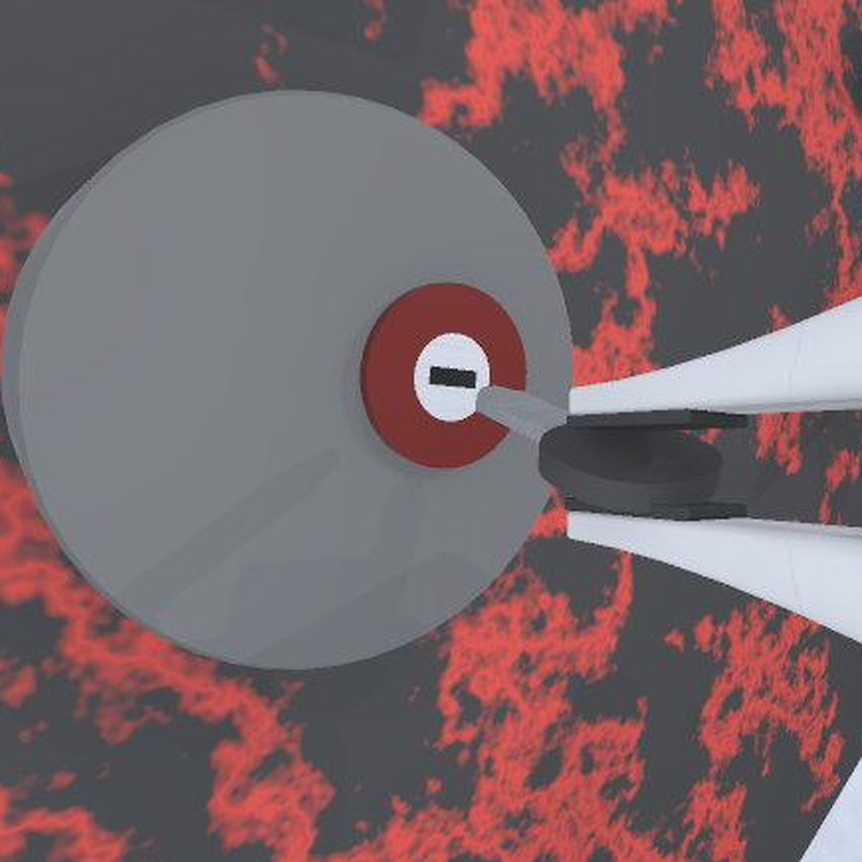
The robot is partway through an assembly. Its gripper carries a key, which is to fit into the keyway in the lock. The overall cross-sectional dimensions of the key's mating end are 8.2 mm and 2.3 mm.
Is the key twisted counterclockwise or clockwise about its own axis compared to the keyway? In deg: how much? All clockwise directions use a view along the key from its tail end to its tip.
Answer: counterclockwise, 12°
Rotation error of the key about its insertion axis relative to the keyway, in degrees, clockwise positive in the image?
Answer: -12
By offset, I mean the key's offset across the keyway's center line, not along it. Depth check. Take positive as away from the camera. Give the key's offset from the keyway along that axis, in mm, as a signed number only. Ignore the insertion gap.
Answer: -0.7
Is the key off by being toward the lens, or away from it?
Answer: Toward the lens, 0.7 mm.
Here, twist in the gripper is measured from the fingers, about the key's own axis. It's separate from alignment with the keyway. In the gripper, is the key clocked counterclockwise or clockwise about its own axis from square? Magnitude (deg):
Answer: counterclockwise, 12°
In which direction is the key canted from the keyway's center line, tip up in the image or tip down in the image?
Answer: up
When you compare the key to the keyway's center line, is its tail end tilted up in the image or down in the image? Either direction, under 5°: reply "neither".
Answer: down
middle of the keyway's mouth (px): [453, 377]
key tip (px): [488, 393]
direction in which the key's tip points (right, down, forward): [-0.62, -0.31, 0.72]
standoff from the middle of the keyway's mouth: 11.4 mm
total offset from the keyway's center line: 1.8 mm
